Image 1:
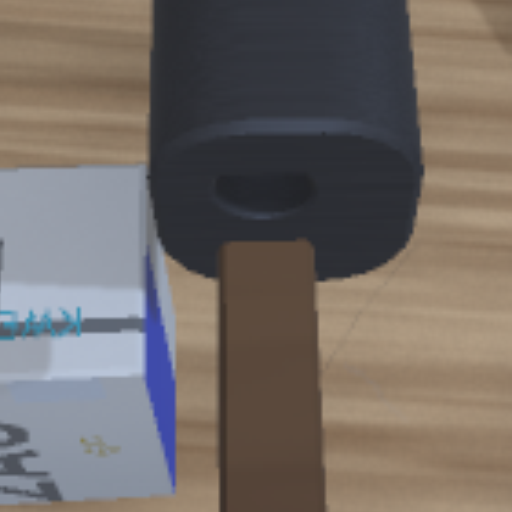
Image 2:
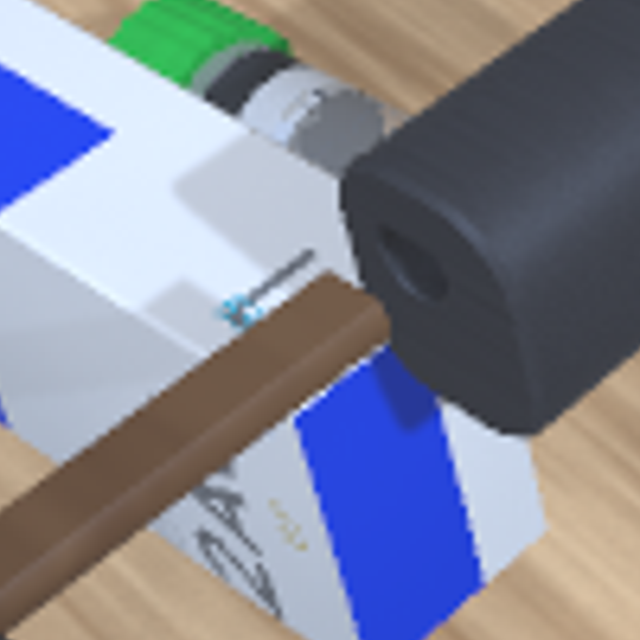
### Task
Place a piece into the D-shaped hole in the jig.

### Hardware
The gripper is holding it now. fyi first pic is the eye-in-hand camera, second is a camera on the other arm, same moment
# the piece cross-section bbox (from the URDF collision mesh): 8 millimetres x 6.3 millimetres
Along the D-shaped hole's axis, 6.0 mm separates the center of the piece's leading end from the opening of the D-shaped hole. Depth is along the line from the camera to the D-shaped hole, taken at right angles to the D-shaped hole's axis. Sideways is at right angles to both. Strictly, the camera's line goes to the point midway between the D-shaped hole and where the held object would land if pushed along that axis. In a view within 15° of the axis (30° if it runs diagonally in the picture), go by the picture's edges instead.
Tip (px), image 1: (266,254)
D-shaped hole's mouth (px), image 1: (264,192)
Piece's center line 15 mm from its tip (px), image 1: (270,425)
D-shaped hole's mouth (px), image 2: (411,262)
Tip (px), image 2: (358,303)
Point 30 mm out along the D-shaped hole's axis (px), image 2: (121,482)
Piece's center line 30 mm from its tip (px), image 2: (57,530)
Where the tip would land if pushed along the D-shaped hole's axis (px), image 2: (412,262)
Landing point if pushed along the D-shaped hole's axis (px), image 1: (264,192)
